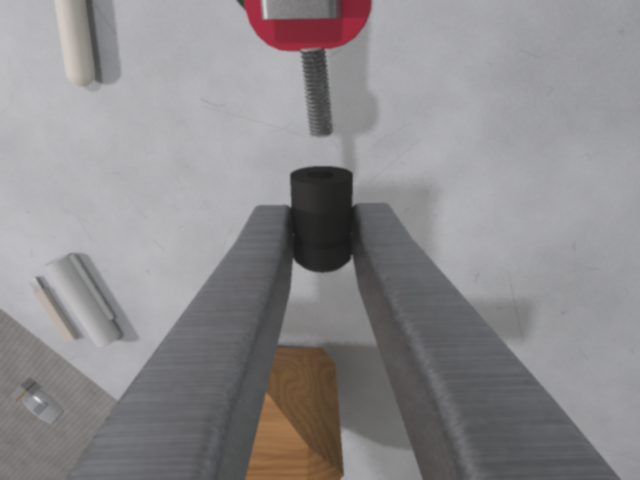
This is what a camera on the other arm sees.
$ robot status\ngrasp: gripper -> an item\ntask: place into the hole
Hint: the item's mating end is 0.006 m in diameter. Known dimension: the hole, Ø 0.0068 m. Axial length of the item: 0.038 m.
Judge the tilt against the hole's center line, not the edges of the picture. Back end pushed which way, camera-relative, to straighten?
Away from the camera.
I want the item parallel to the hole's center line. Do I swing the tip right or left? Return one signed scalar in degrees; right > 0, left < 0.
-5
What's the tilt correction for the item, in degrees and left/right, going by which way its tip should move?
5° left
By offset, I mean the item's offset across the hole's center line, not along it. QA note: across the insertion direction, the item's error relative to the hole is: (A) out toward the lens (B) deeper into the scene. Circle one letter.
B
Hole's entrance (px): [321, 174]
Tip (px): [321, 134]
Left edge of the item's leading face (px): [309, 135]
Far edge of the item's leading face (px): [321, 130]
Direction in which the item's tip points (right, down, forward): [0.10, 0.85, 0.51]
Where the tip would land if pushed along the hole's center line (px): [322, 172]
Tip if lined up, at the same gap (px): [320, 135]
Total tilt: 8°
